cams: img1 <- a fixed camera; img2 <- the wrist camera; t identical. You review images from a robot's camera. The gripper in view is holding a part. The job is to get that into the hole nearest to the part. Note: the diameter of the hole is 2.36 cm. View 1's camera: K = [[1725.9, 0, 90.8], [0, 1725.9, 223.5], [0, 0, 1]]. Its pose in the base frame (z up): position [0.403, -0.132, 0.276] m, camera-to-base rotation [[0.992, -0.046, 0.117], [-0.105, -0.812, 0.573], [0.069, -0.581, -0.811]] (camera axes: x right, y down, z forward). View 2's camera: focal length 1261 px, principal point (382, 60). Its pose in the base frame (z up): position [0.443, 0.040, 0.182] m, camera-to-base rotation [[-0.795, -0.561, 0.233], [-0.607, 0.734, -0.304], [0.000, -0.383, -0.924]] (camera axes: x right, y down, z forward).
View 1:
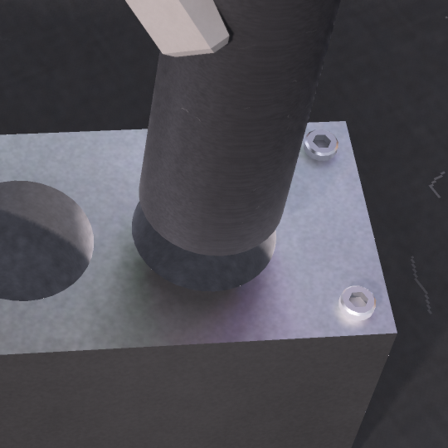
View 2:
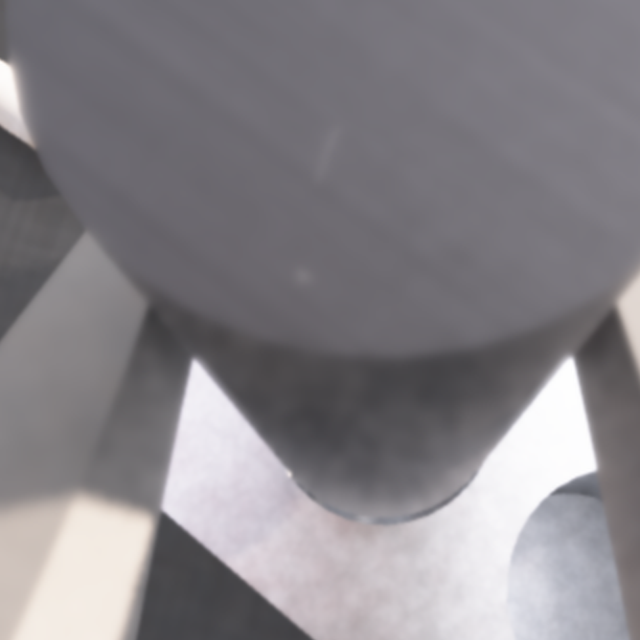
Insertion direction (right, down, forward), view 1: [-0.07, 0.58, 0.81]
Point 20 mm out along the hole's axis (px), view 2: (383, 371)
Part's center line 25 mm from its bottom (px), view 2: (382, 341)
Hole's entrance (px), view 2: (382, 402)
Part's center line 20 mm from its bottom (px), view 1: (228, 115)

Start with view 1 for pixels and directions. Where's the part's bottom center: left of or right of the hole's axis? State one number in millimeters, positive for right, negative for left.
0

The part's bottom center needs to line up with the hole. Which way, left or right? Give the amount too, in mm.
0 mm
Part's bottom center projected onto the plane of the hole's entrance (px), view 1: (204, 230)
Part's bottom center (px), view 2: (382, 388)

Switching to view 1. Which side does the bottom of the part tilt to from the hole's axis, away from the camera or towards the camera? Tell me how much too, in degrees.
0°
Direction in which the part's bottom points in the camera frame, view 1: [-0.07, 0.58, 0.81]
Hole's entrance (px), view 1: (204, 230)
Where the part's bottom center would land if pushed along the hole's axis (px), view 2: (382, 402)
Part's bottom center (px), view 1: (211, 195)
